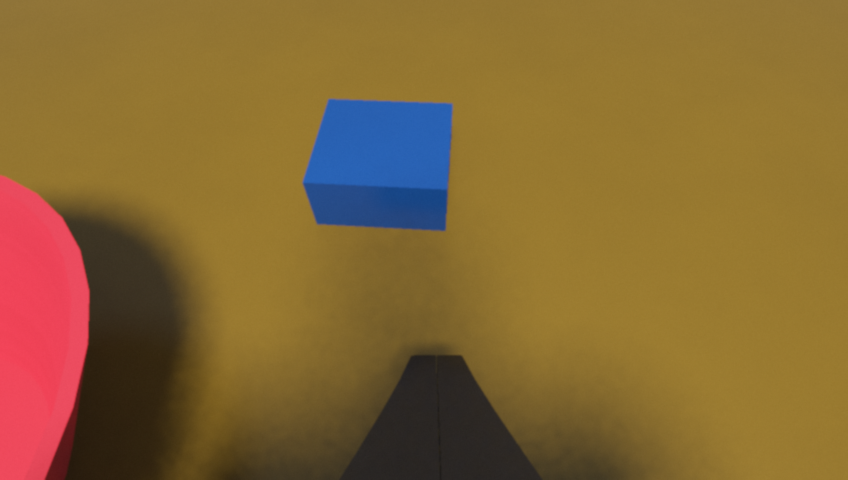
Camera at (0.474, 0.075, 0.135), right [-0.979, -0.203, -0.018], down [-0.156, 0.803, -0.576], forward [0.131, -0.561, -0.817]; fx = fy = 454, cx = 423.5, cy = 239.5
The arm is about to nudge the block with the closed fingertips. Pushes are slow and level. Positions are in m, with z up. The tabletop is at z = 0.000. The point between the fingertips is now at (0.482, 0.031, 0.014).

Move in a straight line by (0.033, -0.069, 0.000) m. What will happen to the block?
It slides along with almost no turn.
